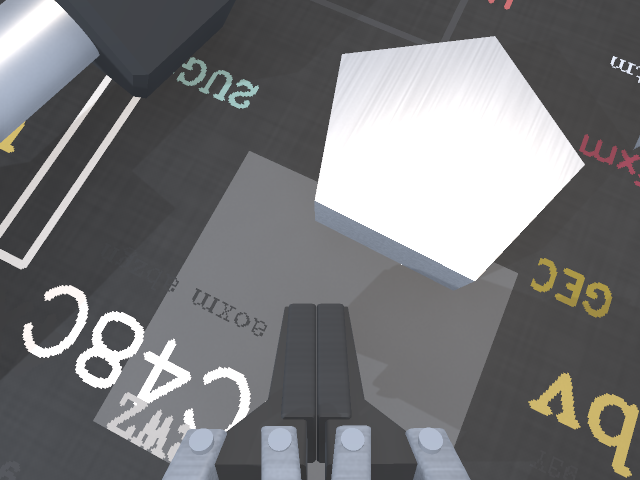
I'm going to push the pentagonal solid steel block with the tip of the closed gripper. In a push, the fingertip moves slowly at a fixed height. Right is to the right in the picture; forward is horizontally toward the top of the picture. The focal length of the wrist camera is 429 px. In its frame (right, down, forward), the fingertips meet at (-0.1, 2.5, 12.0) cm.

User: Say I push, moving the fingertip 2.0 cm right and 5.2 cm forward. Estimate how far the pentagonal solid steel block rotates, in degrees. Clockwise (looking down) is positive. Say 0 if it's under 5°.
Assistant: 16

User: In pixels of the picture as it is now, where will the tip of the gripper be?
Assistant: (379, 158)

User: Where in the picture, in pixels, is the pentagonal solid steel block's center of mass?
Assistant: (433, 156)

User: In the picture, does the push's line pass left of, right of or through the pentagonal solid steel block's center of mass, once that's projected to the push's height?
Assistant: Left of it
